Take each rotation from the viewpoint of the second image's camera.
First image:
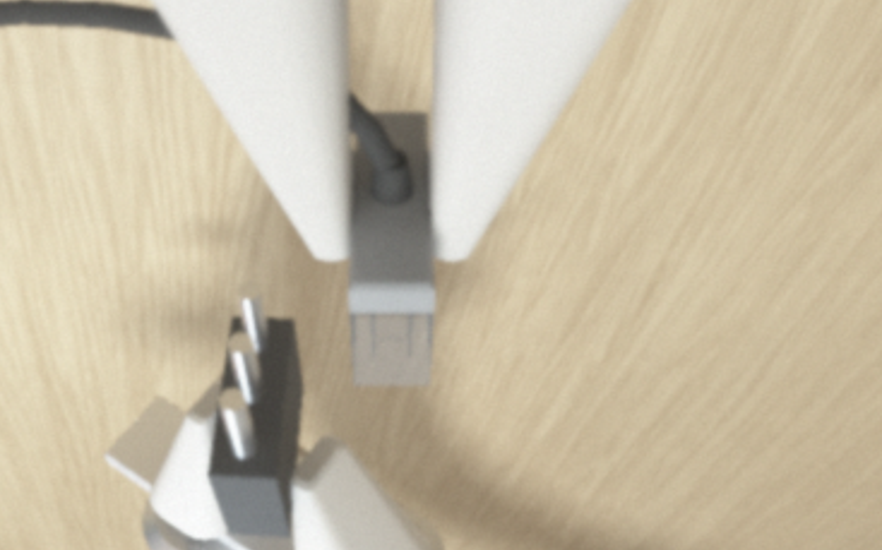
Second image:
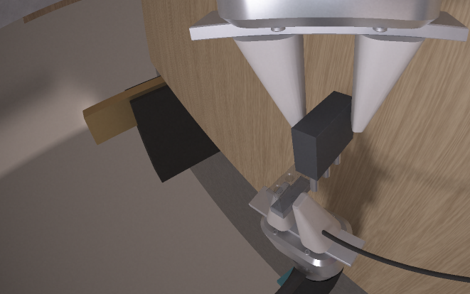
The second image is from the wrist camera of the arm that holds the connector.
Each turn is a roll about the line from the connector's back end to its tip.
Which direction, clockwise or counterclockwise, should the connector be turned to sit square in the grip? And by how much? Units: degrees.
31° counterclockwise
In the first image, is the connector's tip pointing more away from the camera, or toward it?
toward
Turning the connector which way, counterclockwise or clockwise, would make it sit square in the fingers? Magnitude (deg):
31° counterclockwise
